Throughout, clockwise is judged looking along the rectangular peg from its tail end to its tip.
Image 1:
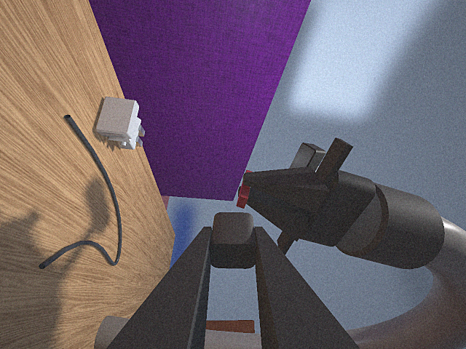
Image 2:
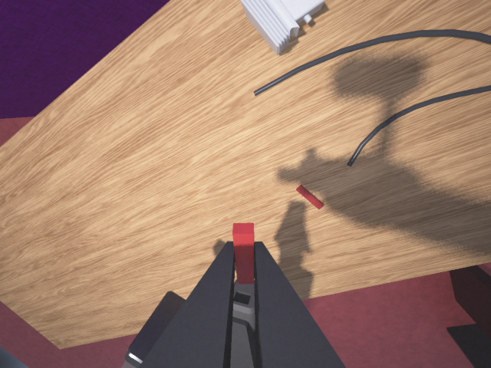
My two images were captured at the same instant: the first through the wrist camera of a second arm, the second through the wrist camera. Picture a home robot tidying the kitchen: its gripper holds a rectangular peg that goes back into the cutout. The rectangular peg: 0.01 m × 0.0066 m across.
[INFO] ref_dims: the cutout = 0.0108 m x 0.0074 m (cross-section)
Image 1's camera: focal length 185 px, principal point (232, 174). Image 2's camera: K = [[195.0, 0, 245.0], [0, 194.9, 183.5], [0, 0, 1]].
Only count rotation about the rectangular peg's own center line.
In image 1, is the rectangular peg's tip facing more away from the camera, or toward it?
toward

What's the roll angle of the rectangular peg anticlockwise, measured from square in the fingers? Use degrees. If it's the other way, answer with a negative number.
0
